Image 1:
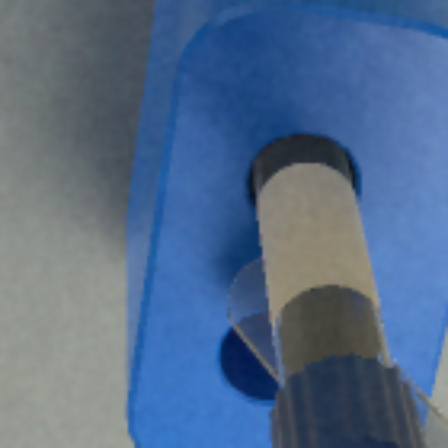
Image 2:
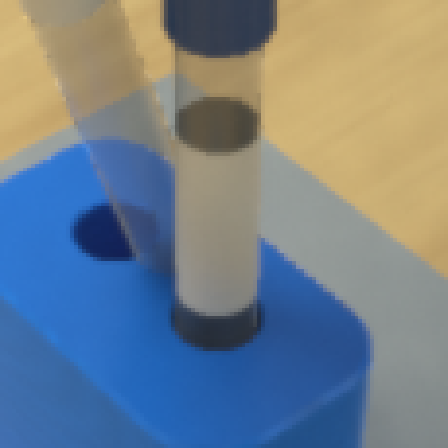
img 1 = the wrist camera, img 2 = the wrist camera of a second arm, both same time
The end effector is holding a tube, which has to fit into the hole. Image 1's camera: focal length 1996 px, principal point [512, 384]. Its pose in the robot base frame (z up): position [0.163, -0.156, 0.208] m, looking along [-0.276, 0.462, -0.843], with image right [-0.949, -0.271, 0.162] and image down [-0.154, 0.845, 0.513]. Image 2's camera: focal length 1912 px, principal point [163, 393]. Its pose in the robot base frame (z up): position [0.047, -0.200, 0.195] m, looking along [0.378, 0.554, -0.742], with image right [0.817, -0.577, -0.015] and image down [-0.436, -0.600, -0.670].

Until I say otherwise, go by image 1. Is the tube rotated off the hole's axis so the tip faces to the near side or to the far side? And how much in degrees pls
near side, 1°
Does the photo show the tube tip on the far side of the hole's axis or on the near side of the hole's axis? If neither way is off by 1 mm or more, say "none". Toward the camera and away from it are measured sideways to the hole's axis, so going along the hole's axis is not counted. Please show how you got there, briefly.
Image 1: tip at [267, 294], hole at [272, 358]
Image 2: tip at [172, 243], hole at [116, 229]
Let g be the gap along the axis, d the offset away from image 1's camera, and s the offset to the right in image 1
s ≈ 0.3 mm
In image 1 it looks -5.7 mm out along the axis: 0.51 g + 0.86 d = -5.7
In image 2 it looks -1.8 mm out along the axis: 0.73 g + 0.43 d - 0.53 s = -1.8
Solving: g = 2.5 mm, d = -8.1 mm
Final answer: near side
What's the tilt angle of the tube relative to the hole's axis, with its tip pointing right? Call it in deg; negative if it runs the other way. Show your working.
Tip at [267, 294]
10 mm back along its center line: [311, 344]
If it were straight, that would be at [274, 350]
The difference has a component of 37.4 px right
At about 11.69 px/mm, that's 37.4 / 11.69 = 3.2 mm
Its rear end leans asin(3.2 / 10) = 19° that way, so its tip points left
Final answer: -19
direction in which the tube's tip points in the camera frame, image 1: [-0.47, -0.47, 0.75]
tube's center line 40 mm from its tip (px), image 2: [78, 19]
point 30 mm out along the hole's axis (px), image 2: [106, 13]
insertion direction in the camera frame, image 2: [0.01, 0.67, 0.74]
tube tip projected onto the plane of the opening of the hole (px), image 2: [172, 260]
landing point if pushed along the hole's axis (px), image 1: [266, 281]
